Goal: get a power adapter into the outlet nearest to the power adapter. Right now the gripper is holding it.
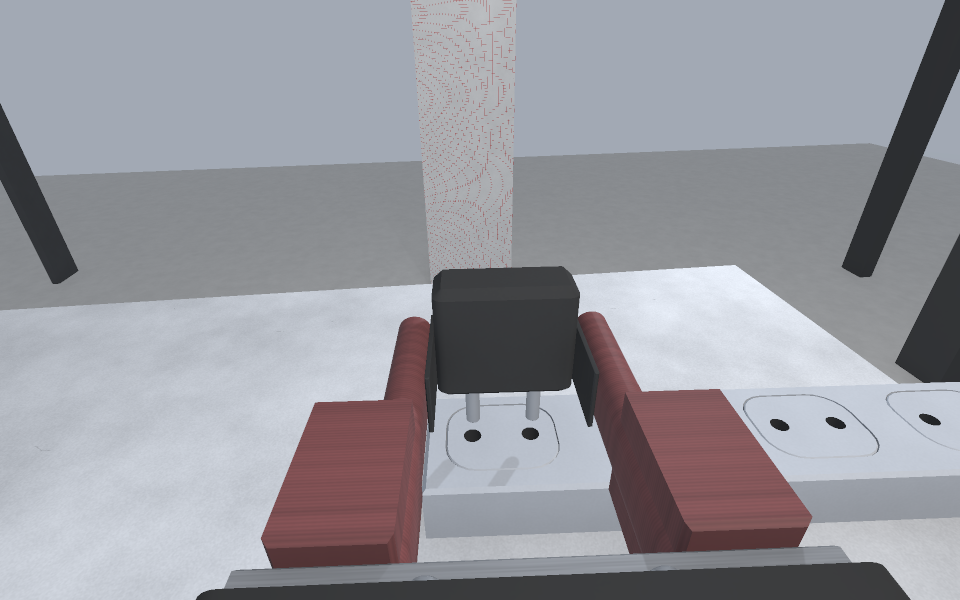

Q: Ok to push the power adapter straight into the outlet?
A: Yes. It's lined up and straight, so guide it straight in.
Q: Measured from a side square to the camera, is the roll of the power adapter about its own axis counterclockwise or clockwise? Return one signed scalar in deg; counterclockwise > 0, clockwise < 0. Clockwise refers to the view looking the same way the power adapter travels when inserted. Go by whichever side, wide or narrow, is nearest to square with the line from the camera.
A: 5
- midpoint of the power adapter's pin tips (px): (502, 418)
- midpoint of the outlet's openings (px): (501, 434)
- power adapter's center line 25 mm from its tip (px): (503, 354)
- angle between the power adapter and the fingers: 90°
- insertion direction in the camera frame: [0.01, 0.87, 0.49]
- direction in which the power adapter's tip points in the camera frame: [0.01, 0.87, 0.49]
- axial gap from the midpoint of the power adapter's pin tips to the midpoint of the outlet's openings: 7.0 mm
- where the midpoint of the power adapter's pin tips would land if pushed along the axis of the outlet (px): (502, 434)
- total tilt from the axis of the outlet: 0°
